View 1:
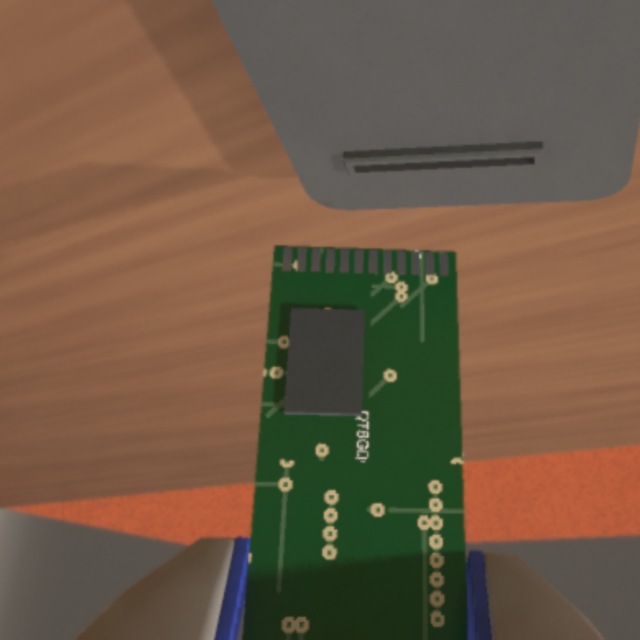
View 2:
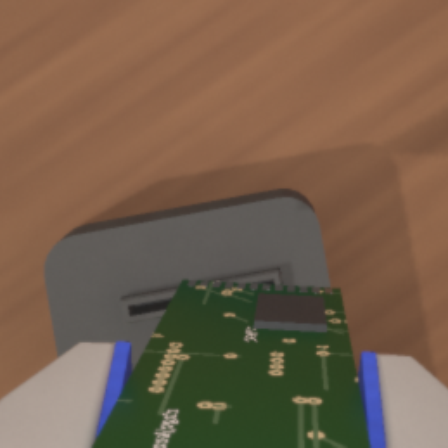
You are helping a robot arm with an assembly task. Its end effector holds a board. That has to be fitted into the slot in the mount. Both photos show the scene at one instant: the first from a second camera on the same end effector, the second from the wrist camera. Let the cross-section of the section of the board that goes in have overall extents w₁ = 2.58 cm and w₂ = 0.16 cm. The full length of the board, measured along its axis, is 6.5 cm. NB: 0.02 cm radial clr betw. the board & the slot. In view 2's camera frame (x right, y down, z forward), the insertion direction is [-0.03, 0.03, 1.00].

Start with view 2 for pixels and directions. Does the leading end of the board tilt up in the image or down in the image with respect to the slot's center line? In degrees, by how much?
Down, 1°
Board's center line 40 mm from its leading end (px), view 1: (358, 546)
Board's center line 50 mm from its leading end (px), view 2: (241, 409)
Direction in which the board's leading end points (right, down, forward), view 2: [0.01, 0.04, 1.00]
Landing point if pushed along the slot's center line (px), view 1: (370, 178)
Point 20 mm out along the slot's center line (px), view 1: (439, 291)
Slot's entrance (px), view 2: (201, 297)
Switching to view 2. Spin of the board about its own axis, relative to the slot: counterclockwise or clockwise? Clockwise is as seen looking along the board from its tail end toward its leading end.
Clockwise
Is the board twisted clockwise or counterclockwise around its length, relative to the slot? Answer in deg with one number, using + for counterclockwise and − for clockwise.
-13
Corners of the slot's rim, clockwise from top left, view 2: (127, 305), (273, 278), (275, 289), (129, 316)
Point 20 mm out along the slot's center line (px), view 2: (193, 333)
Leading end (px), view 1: (365, 250)
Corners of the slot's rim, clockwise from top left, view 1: (352, 165), (534, 156), (534, 164), (355, 172)
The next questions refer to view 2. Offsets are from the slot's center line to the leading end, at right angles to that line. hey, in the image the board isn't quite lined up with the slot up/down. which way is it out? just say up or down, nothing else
up
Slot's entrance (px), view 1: (442, 165)
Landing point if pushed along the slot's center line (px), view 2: (261, 270)
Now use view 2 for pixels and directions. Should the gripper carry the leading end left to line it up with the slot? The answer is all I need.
Yes
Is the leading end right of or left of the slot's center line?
Right
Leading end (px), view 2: (261, 288)
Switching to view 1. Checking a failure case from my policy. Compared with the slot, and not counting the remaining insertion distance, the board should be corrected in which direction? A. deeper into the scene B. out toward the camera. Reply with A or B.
B
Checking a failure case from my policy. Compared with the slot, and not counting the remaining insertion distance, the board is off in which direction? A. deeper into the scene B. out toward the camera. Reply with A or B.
A
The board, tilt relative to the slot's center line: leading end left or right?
Left
